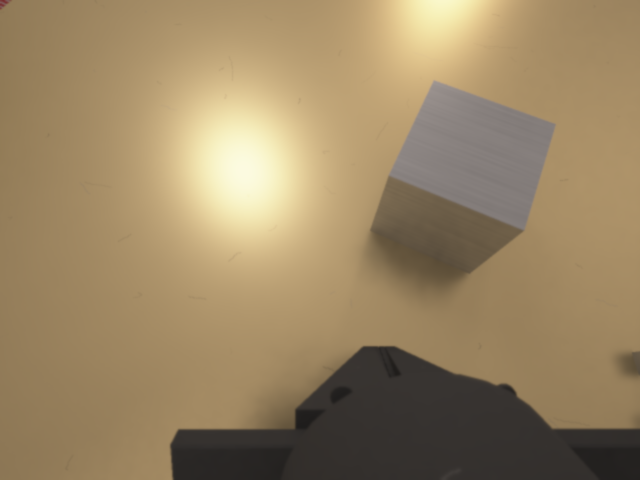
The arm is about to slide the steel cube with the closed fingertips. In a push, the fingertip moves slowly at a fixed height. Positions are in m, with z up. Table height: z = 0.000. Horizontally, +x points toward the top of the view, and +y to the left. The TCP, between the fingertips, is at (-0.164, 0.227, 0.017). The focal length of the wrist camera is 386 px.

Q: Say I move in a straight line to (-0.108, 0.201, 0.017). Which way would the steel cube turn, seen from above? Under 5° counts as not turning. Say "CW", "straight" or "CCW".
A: straight
